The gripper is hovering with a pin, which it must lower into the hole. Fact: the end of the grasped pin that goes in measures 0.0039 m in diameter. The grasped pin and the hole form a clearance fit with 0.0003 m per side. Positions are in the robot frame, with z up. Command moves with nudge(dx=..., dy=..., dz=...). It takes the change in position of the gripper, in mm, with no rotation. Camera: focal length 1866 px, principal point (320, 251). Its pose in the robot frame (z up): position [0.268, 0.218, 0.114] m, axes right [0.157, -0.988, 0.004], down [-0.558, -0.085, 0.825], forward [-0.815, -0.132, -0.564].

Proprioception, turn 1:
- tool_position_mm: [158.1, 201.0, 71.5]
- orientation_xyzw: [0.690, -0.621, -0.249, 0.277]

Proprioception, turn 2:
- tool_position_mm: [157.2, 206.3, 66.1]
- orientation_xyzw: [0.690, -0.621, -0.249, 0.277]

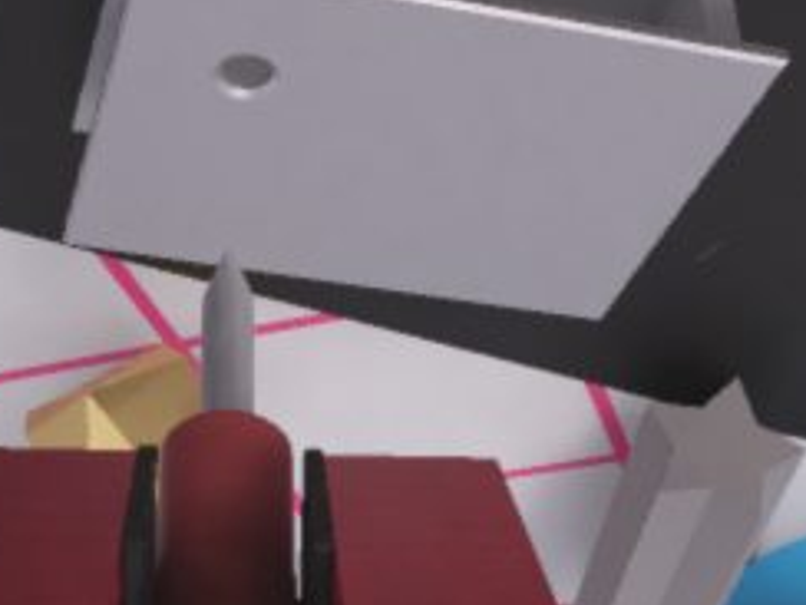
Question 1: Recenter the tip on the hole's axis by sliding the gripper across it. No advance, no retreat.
nudge(dx=-0.7, dy=-1.1, dz=0.0)
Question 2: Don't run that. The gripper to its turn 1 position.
nudge(dx=0.9, dy=-5.3, dz=5.4)
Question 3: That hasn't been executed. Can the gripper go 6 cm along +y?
nudge(dx=0.0, dy=60.0, dz=0.0)
